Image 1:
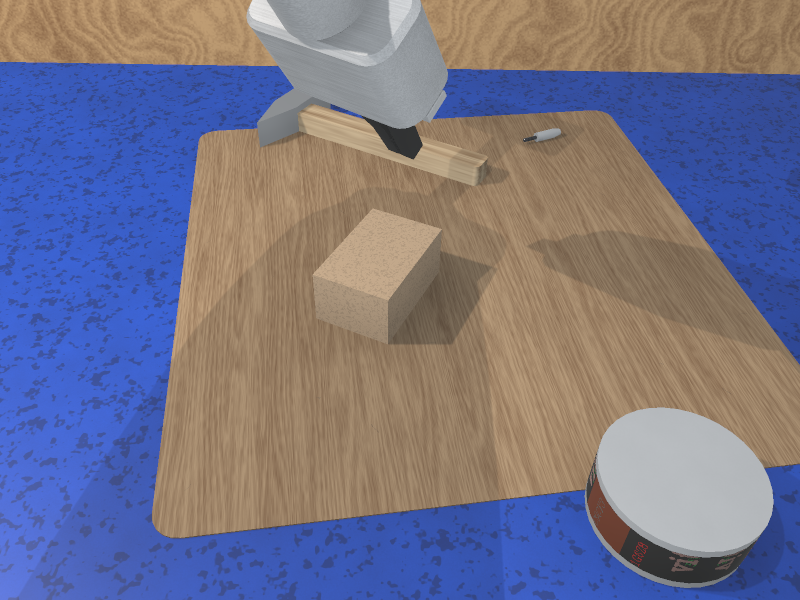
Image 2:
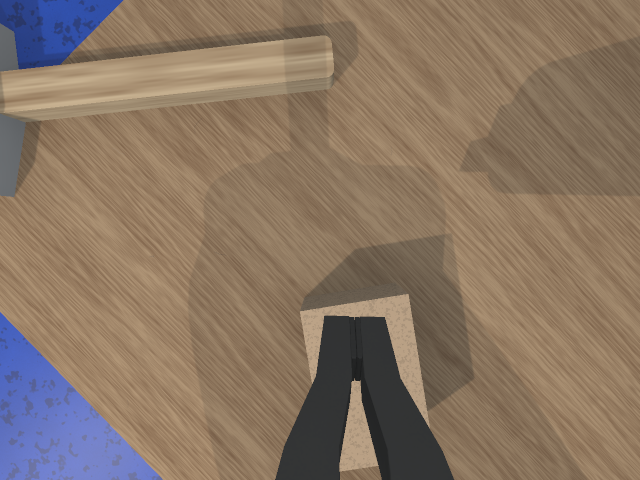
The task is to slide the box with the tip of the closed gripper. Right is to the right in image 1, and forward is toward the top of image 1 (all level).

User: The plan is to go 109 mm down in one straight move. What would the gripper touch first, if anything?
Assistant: The box
